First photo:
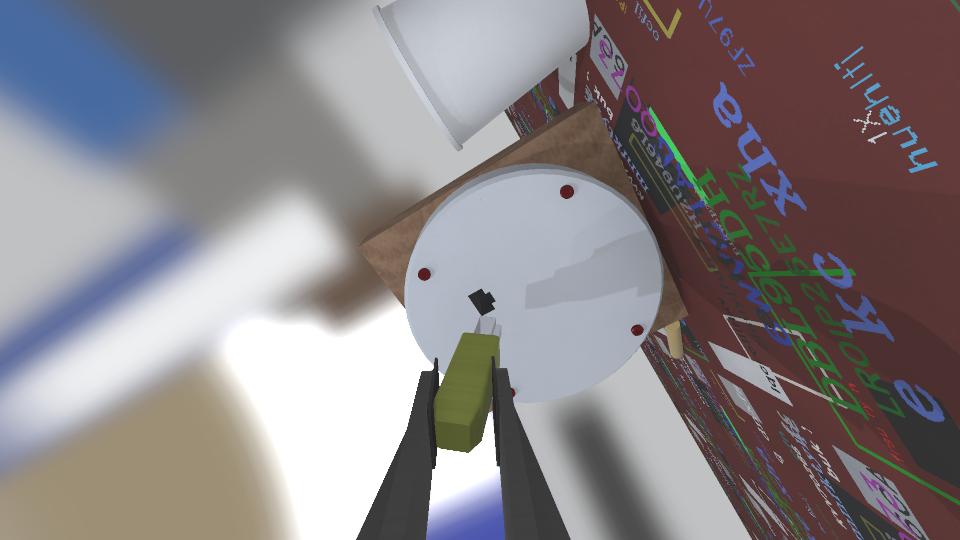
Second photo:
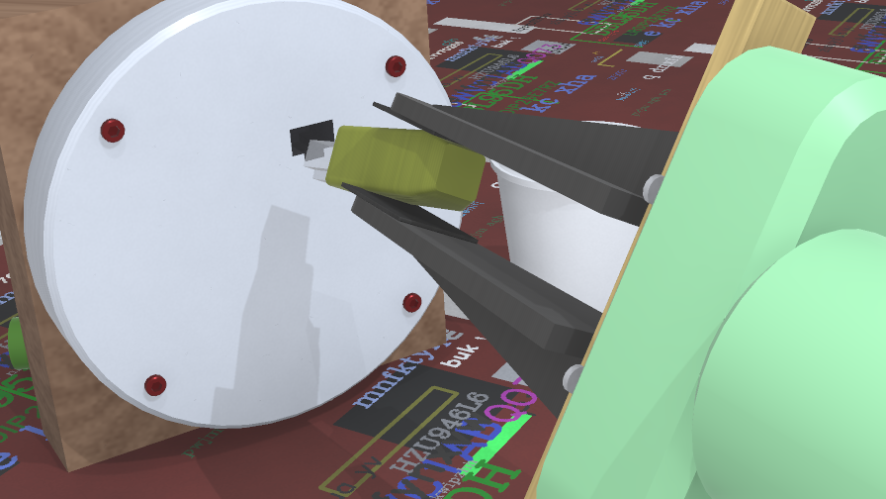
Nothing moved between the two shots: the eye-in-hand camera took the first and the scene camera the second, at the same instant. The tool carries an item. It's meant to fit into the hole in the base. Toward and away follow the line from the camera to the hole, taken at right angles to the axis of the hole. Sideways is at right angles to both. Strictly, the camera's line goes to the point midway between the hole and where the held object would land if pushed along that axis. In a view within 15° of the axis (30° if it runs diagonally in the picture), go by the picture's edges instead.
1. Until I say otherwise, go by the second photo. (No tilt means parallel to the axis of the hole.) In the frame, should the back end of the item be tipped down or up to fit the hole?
down

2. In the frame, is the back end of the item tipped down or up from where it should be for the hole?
up

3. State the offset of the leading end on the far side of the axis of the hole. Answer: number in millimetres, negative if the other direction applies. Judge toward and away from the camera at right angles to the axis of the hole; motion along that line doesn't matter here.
-3

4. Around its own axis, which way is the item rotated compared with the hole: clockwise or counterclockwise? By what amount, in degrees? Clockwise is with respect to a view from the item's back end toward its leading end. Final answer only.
30° clockwise

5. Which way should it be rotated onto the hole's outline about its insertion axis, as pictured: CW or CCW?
CCW
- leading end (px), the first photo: [488, 328]
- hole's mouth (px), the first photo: [481, 302]
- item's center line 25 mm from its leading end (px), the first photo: [475, 366]
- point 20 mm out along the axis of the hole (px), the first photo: [483, 325]
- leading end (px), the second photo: [326, 159]
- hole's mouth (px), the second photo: [312, 137]
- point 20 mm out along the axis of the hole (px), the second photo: [348, 159]
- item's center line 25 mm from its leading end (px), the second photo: [380, 164]
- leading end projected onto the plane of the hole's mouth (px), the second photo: [297, 141]
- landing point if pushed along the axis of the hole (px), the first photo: [486, 309]

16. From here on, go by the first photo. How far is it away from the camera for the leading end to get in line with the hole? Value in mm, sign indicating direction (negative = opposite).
-4

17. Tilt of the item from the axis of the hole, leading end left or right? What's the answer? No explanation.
right

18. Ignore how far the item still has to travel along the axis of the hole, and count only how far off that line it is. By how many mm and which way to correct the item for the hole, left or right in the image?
2 mm left

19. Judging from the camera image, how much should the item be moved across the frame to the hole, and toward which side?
2 mm toward the left
